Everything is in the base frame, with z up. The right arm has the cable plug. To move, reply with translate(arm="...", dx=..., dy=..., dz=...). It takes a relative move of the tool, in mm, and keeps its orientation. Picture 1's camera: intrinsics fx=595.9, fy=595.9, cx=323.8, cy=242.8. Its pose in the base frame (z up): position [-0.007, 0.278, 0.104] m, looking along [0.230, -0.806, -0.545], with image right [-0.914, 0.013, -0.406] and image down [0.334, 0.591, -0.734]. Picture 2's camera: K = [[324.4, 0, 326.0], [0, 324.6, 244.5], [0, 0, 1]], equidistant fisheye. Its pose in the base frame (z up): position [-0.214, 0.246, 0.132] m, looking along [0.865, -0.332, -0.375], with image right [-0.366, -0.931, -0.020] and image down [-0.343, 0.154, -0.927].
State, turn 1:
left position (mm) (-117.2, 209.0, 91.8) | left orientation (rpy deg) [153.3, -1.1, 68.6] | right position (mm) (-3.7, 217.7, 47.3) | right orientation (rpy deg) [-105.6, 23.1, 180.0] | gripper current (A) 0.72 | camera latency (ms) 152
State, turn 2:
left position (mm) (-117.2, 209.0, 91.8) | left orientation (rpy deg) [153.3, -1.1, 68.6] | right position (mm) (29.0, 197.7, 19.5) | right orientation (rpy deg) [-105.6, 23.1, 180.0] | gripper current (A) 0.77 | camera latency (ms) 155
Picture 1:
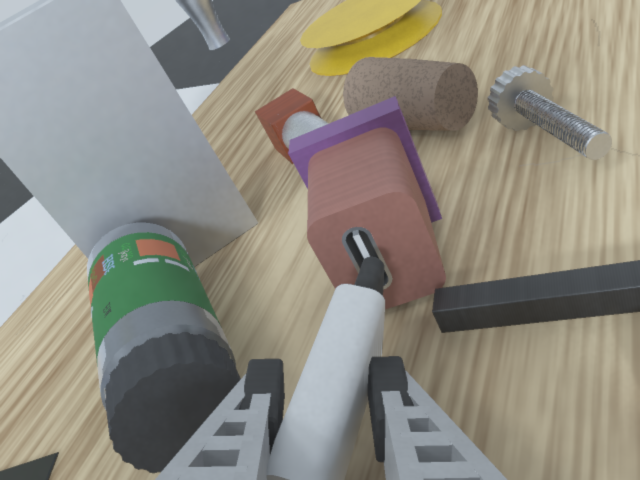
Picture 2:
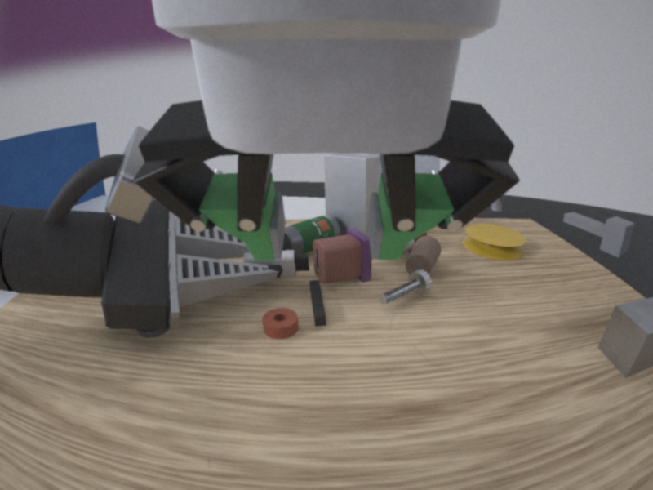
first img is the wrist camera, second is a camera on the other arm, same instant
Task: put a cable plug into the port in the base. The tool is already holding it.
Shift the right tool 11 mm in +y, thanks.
translate(arm="right", dx=0.0, dy=11.0, dz=0.0)
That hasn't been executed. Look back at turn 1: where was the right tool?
(-3.7, 217.7, 47.3)
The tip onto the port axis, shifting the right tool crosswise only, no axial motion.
translate(arm="right", dx=0.5, dy=0.0, dz=0.7)
